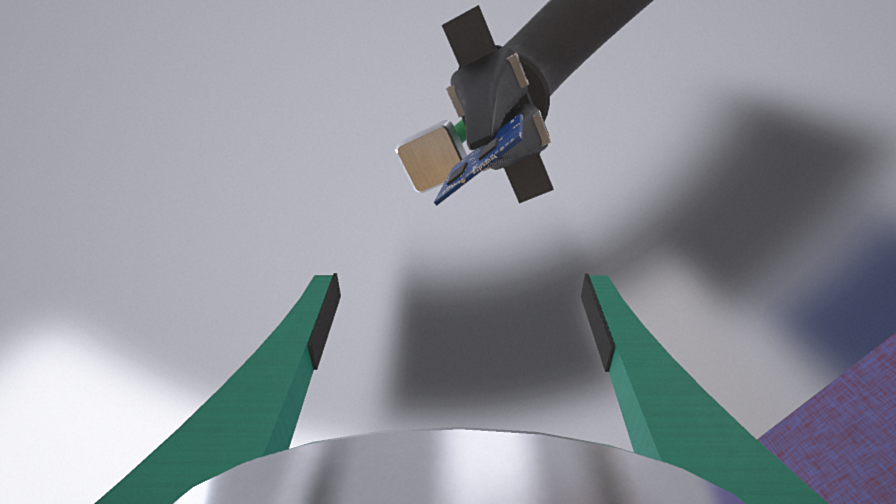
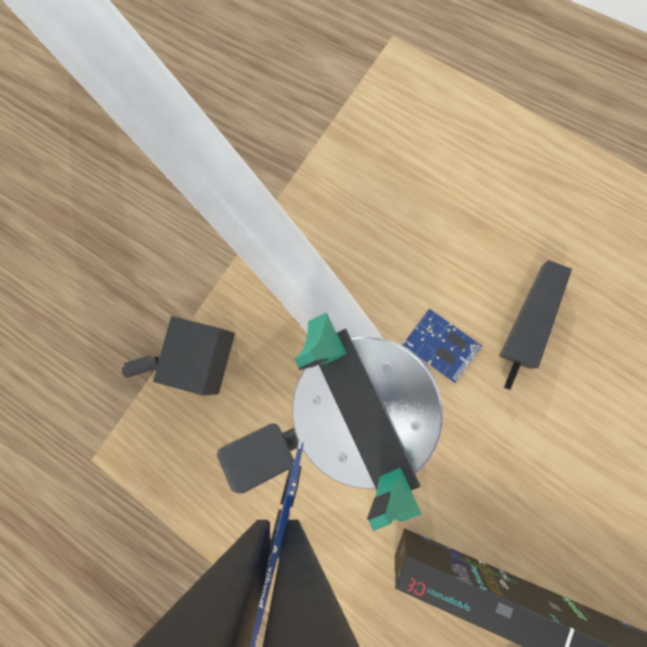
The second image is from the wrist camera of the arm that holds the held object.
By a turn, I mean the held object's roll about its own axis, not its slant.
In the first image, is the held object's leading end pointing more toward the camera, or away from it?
Toward
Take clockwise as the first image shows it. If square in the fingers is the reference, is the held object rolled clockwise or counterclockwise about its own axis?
Counterclockwise
